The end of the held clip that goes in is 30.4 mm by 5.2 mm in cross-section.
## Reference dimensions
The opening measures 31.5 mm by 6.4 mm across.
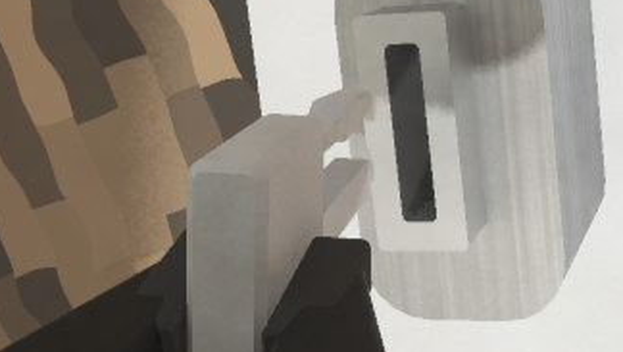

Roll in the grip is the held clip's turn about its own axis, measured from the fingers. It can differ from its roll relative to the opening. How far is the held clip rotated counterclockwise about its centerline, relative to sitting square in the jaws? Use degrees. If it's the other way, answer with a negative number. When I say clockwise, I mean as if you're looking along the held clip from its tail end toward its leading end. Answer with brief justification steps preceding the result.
Across its leading end, its midline runs from [335, 175] to [369, 177]
Square in the fingers, that would run from [335, 175] to [369, 177]
So it's rolled about 0°
Final answer: 0
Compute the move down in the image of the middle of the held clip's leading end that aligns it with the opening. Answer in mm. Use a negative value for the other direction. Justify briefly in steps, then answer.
Leading end at [352, 176], opening at [410, 134]
Gap along the axis ≈ 16.3 mm
Pushed straight in, it lands at [394, 146]
Its miss has a component of 12.9 px down in the image
Scale that way ≈ 5.64 px/mm
Offset = 12.9 / 5.64 = 2.3 mm
Final answer: -2.3
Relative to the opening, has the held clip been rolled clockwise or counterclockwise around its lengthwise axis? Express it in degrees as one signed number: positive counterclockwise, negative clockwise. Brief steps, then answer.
Across its leading end, its midline runs from [335, 175] to [369, 177]
Matched to the opening, that would run from [335, 177] to [369, 175]
So it's rolled about 8° clockwise
Final answer: -8
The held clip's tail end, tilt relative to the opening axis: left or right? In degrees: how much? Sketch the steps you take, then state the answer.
Leading end at [352, 176]
30 mm back along its center line: [287, 253]
If it were straight, that would be at [244, 254]
The difference has a component of 40.9 px right
At about 7.5 px/mm, that's 40.9 / 7.5 = 5.5 mm
Its tail end leans asin(5.5 / 30) = 11° that way, so its leading end points left
Final answer: right, 11 degrees
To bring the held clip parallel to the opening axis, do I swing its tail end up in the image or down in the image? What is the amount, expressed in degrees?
down, 1 degree
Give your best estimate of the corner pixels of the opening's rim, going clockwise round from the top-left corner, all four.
[383, 44], [418, 42], [437, 222], [403, 222]
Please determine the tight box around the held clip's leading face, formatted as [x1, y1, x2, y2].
[333, 88, 371, 261]
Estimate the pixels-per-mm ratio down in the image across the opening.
5.7
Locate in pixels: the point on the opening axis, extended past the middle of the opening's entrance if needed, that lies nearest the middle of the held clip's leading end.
[370, 163]
